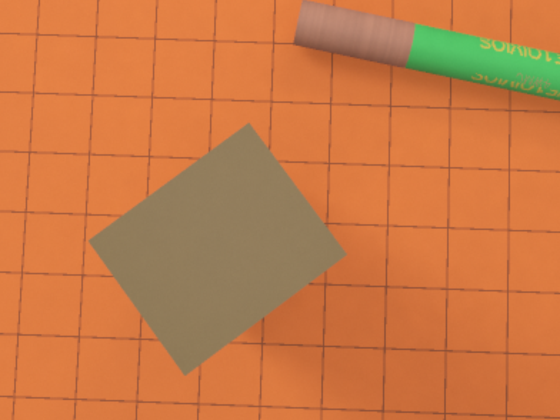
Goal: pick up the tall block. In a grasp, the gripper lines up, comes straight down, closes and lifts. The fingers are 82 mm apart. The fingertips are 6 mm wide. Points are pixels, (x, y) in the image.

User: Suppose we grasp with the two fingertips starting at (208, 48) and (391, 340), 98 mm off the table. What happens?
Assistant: It's held firmly, and lifts cleanly.
